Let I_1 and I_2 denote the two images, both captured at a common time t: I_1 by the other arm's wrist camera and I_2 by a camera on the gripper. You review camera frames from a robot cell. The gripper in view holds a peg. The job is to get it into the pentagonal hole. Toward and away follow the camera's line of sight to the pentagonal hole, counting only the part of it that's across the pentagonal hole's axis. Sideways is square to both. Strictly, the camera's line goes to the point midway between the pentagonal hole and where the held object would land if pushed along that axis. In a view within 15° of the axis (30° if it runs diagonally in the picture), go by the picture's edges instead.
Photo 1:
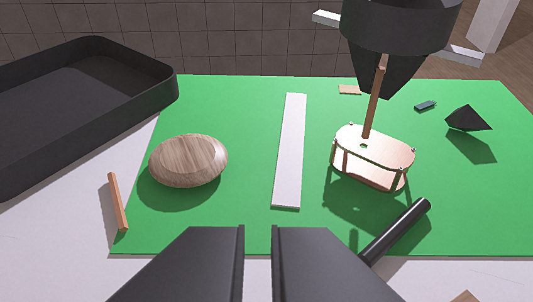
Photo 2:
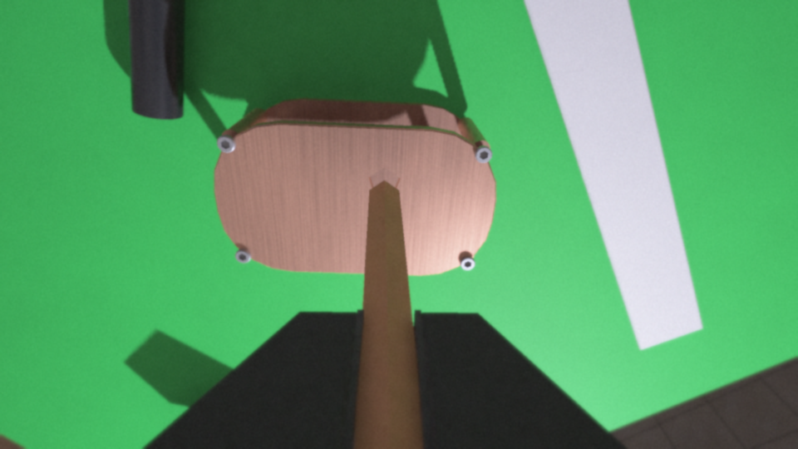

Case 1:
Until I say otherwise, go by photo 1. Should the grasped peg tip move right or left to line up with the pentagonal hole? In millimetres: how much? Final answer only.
0.6 mm right

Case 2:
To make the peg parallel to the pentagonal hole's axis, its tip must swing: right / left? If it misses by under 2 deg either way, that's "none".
none

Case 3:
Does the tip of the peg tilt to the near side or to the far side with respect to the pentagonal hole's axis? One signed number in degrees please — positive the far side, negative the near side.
0

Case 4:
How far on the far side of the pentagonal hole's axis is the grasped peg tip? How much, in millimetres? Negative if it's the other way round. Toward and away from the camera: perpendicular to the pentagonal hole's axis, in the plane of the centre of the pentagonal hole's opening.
-1.4

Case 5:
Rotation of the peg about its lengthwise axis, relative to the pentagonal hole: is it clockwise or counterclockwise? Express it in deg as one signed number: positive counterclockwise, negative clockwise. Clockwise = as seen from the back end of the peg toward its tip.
2
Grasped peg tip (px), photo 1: (365,137)
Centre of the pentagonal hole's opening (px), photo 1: (363,145)
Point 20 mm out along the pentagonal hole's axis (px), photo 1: (368,128)
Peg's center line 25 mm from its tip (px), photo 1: (370,114)
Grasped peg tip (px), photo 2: (384,194)
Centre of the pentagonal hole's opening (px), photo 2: (384,182)
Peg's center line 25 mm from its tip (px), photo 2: (385,249)
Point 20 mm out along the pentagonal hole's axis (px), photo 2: (382,217)
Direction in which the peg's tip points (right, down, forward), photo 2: [-0.04, -0.47, 0.88]
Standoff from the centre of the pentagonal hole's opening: 10.9 mm
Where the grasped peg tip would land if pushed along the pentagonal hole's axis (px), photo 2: (385,177)
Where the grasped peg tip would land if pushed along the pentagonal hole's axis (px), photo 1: (362,146)

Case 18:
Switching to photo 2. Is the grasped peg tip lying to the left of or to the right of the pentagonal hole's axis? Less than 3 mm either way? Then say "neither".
neither

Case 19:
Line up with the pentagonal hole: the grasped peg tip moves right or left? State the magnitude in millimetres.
0.1 mm left
